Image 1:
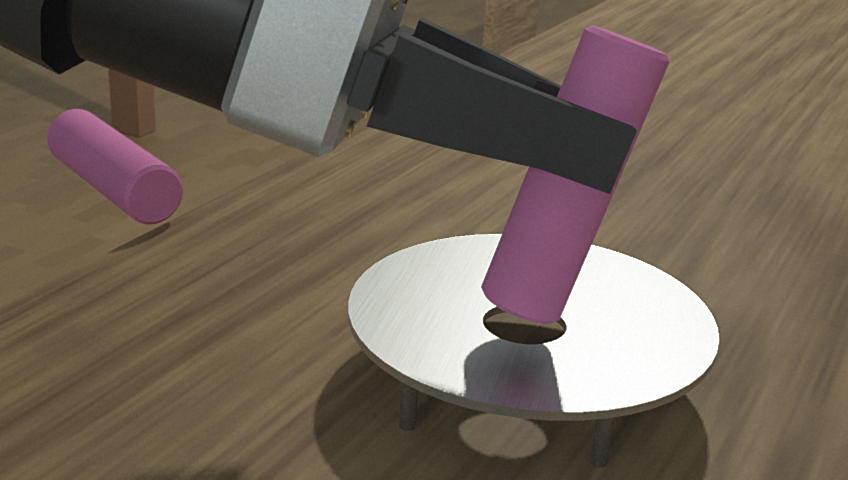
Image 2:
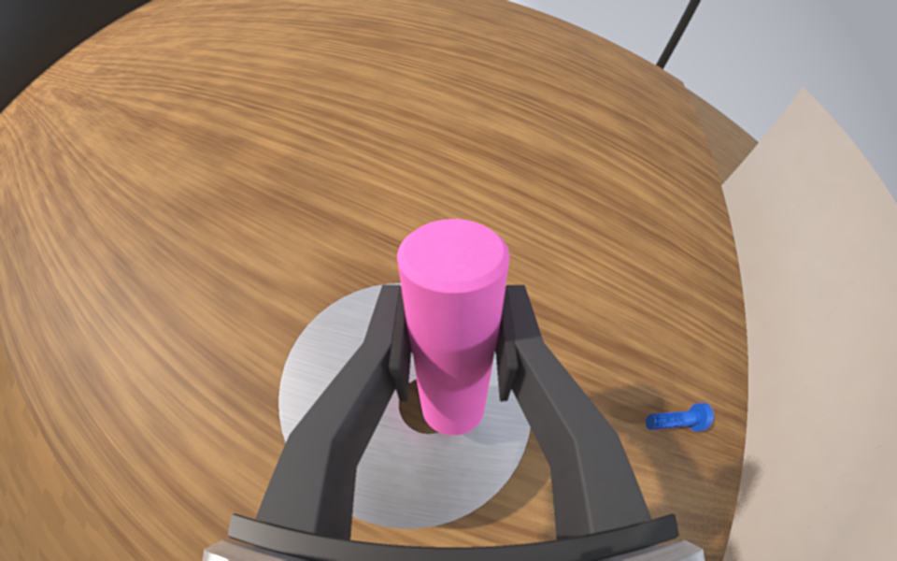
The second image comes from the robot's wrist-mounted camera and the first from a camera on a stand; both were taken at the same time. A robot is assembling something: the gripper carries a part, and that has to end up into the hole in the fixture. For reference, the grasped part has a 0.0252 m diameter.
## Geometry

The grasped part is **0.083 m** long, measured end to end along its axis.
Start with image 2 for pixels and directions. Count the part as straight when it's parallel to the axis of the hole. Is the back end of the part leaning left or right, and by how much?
Left, 9°
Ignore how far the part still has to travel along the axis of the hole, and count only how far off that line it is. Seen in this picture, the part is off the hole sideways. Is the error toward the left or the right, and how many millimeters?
Toward the right, 9.4 mm
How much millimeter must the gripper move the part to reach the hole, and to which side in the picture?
9.4 mm to the left
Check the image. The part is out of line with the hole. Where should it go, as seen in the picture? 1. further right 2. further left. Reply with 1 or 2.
2
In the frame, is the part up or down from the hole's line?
It's down from the line in the frame.
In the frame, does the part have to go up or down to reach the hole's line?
It has to go up in the frame.
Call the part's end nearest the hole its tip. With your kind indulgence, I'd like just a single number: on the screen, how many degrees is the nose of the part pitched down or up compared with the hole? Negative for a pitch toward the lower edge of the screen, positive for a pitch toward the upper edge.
-16°
